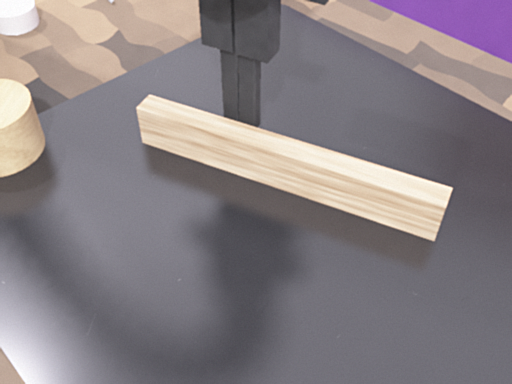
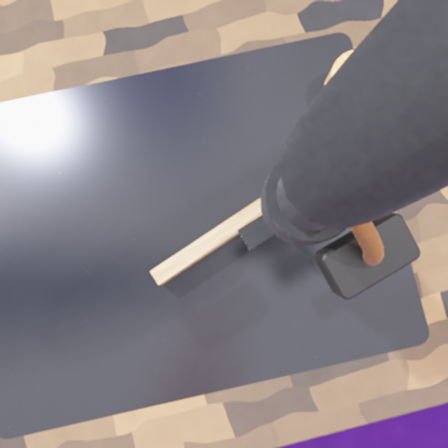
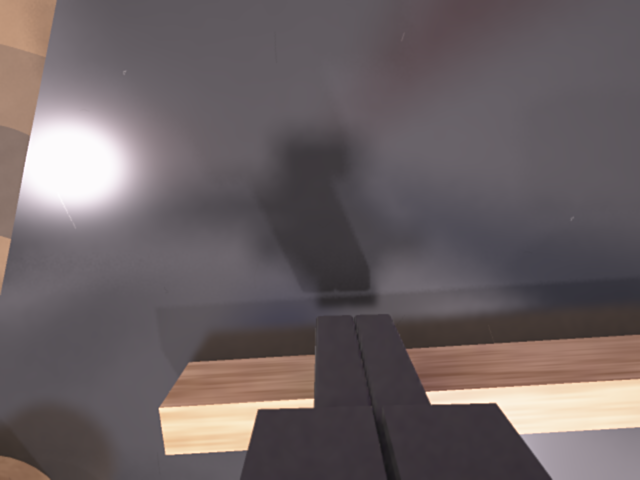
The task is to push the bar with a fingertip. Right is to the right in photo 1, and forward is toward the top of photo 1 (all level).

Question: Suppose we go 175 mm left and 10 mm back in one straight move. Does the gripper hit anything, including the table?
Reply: Yes.
